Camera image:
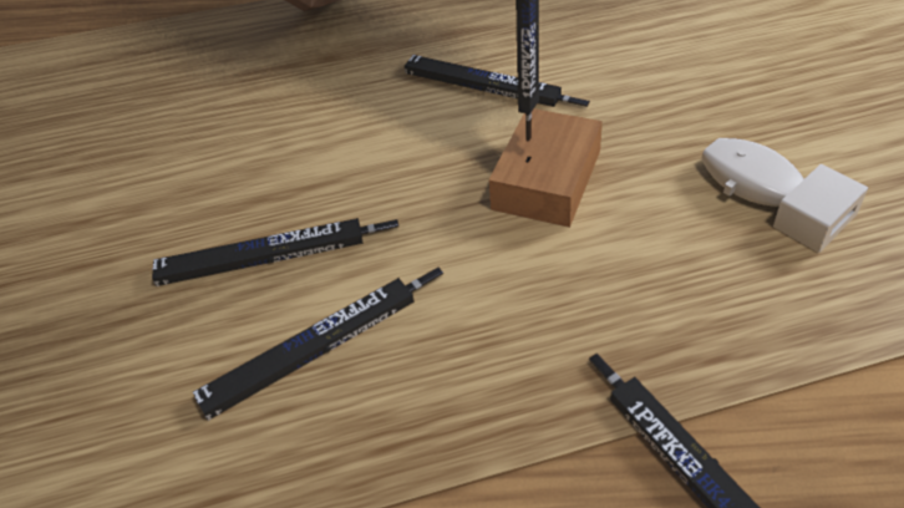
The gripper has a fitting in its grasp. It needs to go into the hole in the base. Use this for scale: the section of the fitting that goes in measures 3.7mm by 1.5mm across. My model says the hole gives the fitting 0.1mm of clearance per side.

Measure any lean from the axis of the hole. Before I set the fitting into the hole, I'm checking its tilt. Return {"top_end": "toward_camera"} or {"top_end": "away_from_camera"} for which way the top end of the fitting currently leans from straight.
{"top_end": "away_from_camera"}

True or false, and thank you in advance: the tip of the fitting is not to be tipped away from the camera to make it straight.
False

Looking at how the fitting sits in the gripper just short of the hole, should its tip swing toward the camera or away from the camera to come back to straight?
Its tip should swing 4° away from the camera.
